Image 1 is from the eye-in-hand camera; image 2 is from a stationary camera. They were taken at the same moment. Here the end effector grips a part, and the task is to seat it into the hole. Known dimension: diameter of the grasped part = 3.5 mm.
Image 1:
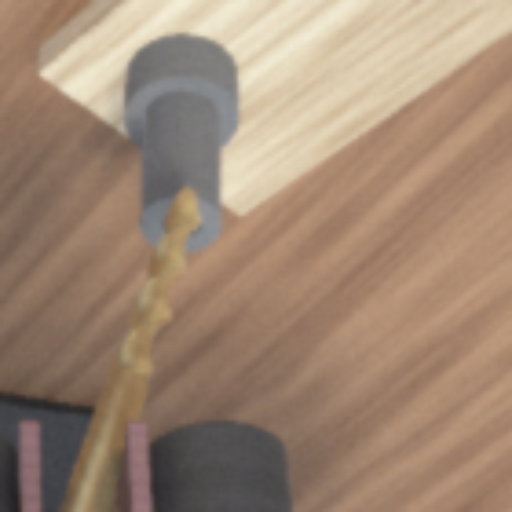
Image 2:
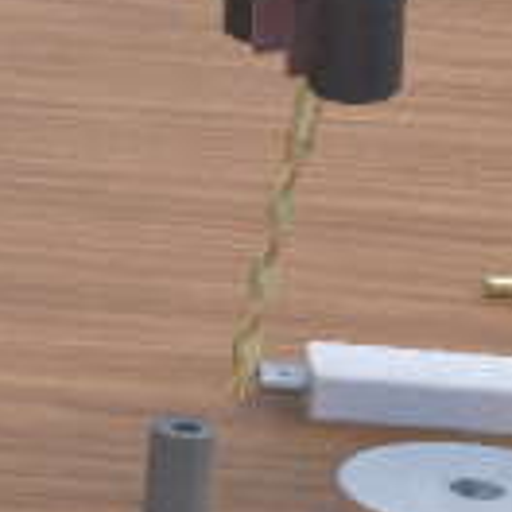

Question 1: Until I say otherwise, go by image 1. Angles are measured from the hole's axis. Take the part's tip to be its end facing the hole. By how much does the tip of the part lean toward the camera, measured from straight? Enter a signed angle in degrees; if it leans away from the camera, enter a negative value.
-17°
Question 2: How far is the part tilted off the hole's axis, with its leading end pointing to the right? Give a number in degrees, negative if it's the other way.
9
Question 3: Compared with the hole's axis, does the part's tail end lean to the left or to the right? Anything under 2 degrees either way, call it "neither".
left
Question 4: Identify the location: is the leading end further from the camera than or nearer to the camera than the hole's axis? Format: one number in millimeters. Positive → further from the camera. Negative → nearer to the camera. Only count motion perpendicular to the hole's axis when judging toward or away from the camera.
-6.4
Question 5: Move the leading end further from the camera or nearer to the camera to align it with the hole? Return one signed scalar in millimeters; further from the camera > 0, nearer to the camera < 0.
6.4
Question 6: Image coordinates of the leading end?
[189, 202]
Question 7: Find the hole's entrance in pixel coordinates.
[180, 225]
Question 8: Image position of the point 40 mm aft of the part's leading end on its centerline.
[109, 439]
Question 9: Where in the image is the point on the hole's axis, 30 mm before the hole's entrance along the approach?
[179, 466]
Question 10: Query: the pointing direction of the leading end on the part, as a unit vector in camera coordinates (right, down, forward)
[0.26, -0.50, 0.83]
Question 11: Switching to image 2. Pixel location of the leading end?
[234, 398]
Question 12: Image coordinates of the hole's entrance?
[184, 426]
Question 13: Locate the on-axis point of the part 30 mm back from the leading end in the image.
[294, 159]
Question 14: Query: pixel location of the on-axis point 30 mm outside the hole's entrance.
[208, 191]
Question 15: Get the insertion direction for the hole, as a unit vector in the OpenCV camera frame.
[-0.06, 0.94, 0.34]
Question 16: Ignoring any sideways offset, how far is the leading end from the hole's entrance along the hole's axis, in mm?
3.2 mm
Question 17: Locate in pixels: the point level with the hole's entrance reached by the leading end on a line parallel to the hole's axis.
[231, 422]
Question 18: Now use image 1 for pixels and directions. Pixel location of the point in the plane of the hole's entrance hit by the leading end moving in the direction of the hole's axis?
[190, 179]
